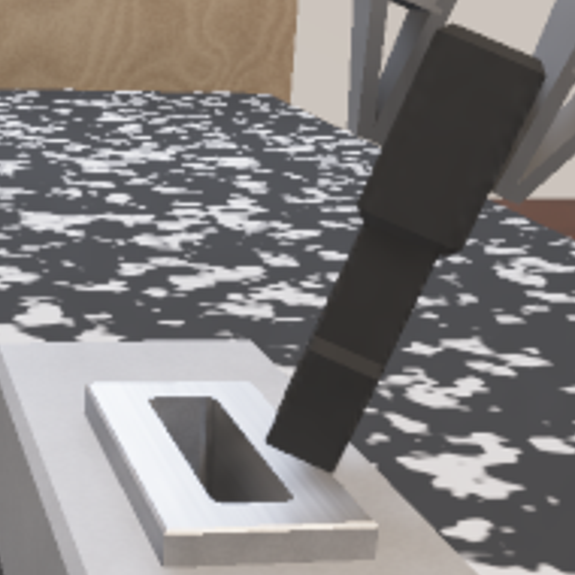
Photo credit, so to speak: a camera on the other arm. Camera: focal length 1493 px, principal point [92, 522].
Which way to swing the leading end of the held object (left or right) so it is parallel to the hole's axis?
right
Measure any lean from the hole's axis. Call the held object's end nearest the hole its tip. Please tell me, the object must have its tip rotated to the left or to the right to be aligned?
To the right.
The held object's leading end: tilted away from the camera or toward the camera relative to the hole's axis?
toward
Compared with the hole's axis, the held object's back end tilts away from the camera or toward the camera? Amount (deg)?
away, 5°
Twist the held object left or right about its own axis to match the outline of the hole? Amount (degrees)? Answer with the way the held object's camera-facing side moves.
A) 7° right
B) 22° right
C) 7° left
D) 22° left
B
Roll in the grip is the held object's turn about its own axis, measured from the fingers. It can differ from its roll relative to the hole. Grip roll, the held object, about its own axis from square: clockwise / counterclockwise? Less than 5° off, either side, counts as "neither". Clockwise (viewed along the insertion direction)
clockwise
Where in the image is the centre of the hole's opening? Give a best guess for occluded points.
[214, 444]
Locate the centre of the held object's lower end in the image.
[307, 427]
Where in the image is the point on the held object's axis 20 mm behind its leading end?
[390, 251]
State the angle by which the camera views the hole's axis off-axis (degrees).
71°
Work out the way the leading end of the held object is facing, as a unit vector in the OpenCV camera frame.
[-0.37, 0.87, 0.32]
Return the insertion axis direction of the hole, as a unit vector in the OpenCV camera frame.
[-0.03, 0.93, 0.38]
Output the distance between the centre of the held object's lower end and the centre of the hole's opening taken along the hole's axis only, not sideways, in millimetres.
2.9 mm
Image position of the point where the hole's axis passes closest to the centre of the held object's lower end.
[215, 418]
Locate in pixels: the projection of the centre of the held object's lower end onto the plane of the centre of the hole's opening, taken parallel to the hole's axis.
[305, 453]
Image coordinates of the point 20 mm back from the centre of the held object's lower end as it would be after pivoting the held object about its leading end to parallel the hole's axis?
[325, 238]
